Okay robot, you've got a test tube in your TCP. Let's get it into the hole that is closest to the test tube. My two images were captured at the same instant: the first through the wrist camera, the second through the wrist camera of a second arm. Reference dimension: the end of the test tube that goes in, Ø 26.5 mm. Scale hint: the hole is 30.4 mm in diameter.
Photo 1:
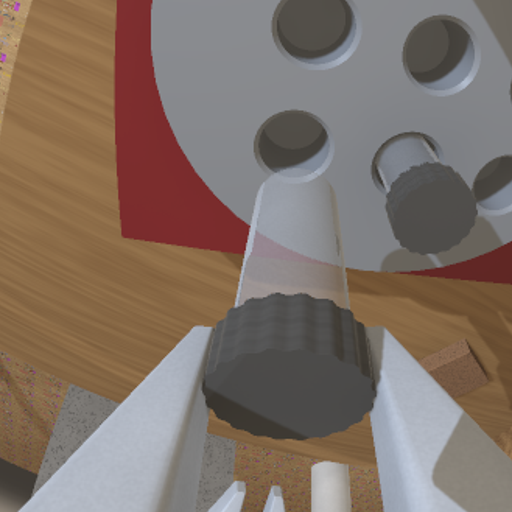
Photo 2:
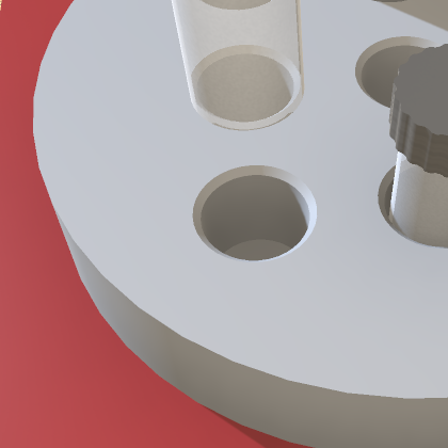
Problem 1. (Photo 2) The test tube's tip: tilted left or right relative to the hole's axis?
right
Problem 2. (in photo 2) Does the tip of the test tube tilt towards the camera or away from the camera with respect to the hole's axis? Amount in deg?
towards, 1°
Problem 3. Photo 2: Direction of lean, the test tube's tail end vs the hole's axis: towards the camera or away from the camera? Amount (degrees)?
away, 1°
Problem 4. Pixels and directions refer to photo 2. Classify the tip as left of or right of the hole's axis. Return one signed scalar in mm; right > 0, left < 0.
0.2
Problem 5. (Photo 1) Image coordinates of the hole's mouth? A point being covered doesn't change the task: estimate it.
(294, 148)
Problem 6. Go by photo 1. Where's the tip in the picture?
(296, 203)
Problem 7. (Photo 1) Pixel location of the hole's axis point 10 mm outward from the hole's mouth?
(294, 158)
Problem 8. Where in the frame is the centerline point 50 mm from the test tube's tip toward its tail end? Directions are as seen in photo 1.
(292, 313)
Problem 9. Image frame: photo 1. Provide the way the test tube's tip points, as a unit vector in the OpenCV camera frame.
[0.03, -0.54, 0.84]
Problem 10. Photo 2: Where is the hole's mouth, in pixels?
(255, 211)
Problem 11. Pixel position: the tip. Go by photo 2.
(247, 92)
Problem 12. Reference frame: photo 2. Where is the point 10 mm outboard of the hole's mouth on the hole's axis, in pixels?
(253, 188)
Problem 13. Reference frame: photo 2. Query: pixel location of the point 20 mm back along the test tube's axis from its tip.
(239, 22)
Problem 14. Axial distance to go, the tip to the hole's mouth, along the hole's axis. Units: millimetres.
44.1 mm
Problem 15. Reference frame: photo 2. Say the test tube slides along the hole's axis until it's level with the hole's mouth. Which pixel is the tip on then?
(255, 211)
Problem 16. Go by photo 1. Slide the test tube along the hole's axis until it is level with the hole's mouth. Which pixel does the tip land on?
(294, 148)
